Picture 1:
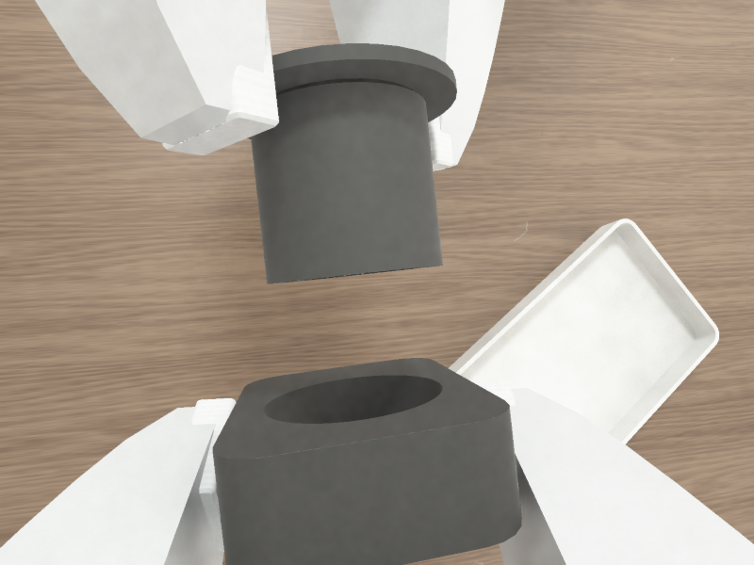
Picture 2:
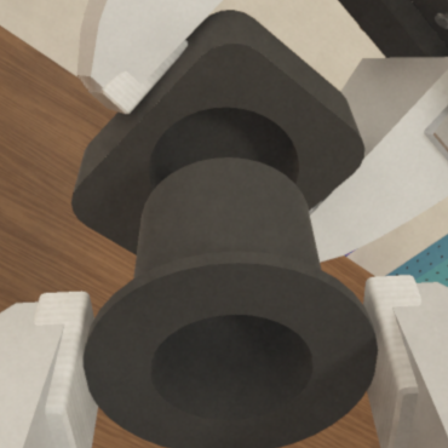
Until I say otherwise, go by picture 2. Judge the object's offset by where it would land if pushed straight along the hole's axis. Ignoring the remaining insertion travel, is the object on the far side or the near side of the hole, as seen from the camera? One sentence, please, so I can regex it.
It is on the near side.
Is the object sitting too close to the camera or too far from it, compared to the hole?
Too close
